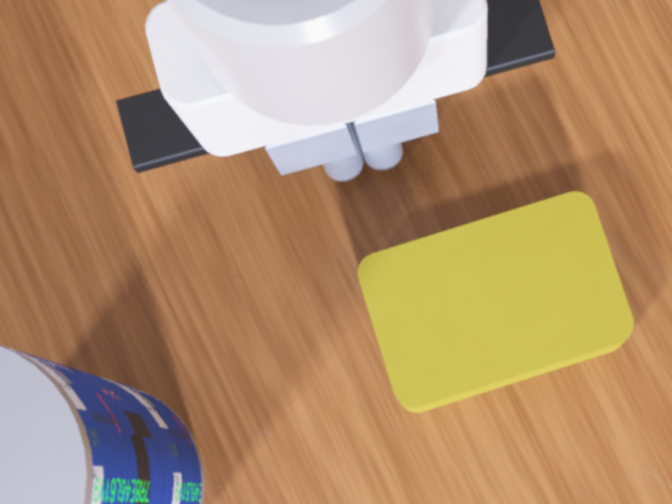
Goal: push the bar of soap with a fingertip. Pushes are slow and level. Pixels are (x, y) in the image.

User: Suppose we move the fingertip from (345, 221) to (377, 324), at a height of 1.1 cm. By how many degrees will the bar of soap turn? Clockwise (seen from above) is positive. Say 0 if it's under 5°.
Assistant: -27
